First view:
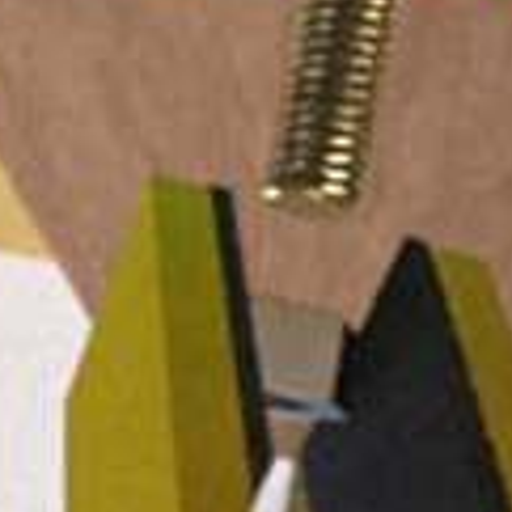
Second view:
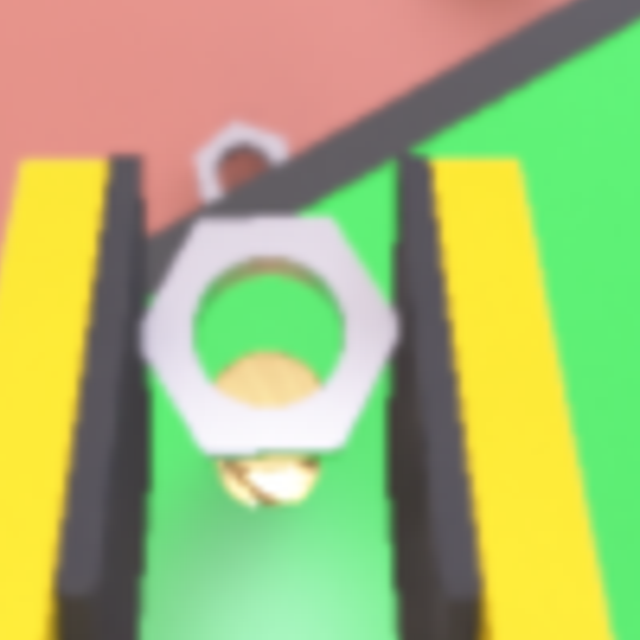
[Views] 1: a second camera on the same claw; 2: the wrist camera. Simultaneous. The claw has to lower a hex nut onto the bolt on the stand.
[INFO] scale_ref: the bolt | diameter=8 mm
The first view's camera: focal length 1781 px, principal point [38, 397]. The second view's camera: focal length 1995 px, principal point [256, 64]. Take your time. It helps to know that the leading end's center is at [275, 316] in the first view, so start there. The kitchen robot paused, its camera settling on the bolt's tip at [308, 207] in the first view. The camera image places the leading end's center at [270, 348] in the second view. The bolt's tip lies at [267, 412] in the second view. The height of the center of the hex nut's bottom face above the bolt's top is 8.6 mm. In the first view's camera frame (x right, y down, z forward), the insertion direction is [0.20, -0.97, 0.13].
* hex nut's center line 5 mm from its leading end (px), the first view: [264, 377]
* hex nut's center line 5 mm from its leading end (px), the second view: [268, 336]
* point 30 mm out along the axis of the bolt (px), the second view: [265, 340]
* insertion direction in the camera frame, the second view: [0.01, 0.28, 0.96]
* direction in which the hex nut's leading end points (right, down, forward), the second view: [0.02, 0.27, 0.96]
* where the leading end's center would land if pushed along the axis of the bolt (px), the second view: [270, 368]
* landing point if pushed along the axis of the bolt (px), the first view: [295, 213]
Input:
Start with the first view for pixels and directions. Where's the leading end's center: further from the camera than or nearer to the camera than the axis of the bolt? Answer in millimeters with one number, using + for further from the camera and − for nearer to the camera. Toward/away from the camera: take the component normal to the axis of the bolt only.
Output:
+3
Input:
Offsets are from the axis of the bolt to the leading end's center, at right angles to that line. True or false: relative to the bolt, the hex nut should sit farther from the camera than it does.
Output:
False
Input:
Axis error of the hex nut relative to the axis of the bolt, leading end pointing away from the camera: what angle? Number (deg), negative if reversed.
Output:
0
